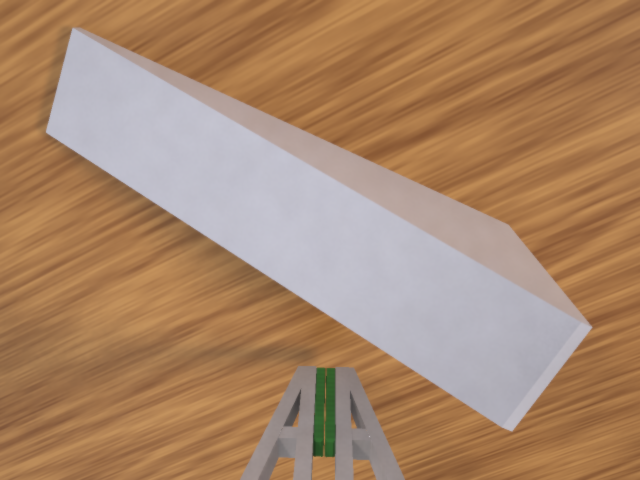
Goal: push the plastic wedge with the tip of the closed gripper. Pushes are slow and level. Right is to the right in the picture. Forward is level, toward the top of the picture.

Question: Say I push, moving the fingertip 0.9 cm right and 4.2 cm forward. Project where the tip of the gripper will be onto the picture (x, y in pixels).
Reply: [371, 207]

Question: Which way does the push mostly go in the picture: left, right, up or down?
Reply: up

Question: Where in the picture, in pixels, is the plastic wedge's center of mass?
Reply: [346, 228]

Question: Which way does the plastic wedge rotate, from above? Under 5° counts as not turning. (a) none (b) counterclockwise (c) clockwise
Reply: b
